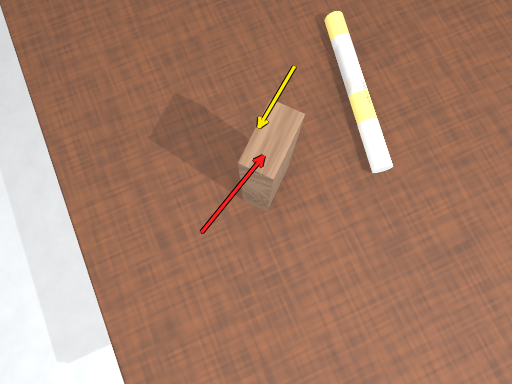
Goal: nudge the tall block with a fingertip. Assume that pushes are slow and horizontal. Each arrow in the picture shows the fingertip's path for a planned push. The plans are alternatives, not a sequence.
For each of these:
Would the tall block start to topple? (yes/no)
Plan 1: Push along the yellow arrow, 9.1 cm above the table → yes
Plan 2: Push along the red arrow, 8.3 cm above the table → yes
